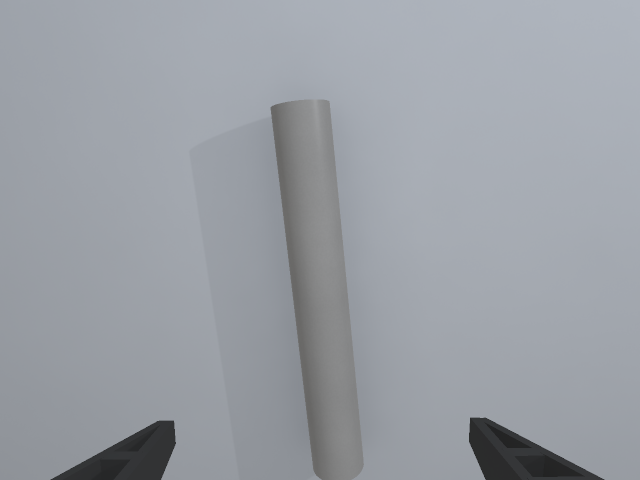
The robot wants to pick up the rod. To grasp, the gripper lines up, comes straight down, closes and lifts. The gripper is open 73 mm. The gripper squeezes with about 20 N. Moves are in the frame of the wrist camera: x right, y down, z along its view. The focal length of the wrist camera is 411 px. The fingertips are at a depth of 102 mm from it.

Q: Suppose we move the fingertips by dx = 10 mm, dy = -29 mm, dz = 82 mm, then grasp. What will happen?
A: It's held firmly, and lifts cleanly.

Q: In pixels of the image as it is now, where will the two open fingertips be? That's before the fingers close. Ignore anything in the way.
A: [262, 282] and [425, 280]

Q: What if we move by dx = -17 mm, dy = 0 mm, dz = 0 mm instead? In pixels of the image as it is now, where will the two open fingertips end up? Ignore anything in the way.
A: [108, 432] and [402, 429]

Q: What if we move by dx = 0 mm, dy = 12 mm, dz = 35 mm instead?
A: [212, 419] and [431, 417]

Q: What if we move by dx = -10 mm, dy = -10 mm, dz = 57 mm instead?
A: [201, 338] and [390, 336]

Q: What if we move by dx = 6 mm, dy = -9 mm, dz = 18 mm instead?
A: [216, 372] and [467, 370]
